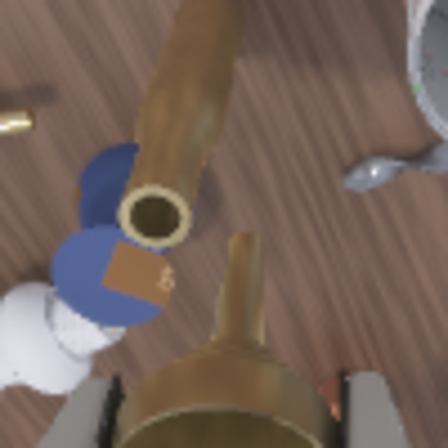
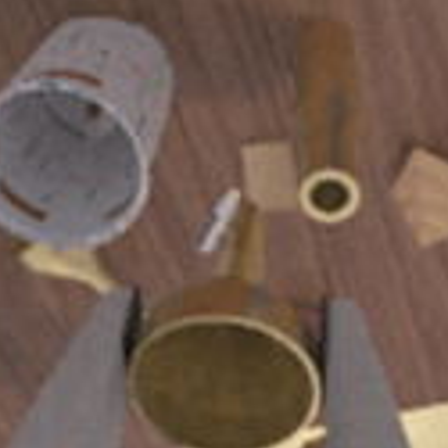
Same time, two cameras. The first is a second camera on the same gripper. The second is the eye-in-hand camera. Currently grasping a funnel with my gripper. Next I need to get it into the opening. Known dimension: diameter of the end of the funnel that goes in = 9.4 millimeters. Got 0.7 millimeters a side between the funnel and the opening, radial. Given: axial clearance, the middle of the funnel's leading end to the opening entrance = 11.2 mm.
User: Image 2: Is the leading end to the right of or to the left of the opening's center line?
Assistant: Left
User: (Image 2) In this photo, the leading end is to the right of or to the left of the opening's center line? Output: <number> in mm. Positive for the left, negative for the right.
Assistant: 20
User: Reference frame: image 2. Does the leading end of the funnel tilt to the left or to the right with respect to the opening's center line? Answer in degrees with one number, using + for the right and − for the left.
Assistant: 0
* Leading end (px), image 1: (247, 247)
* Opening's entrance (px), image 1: (154, 217)
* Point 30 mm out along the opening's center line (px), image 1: (131, 305)
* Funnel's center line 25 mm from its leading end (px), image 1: (238, 329)
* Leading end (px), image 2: (248, 214)
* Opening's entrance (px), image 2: (329, 196)
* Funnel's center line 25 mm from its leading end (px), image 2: (239, 273)
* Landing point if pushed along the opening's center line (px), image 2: (251, 190)
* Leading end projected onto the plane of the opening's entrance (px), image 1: (250, 217)
